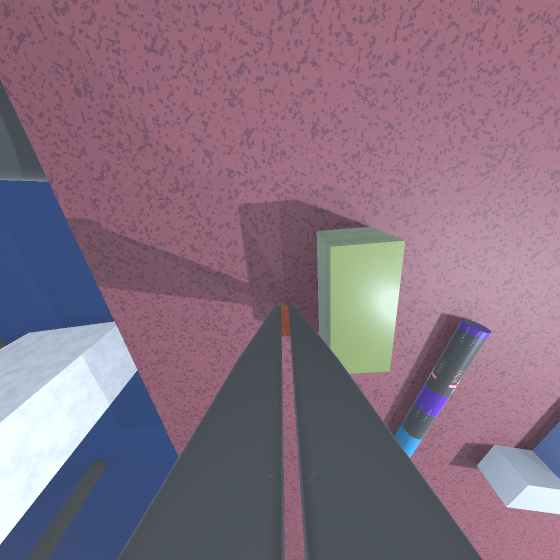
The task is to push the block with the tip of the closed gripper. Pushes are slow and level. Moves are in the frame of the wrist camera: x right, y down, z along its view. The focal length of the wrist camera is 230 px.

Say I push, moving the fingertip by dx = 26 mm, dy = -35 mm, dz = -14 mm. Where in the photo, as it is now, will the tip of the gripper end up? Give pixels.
(329, 252)

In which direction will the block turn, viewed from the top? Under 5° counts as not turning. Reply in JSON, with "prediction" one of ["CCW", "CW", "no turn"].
{"prediction": "CW"}
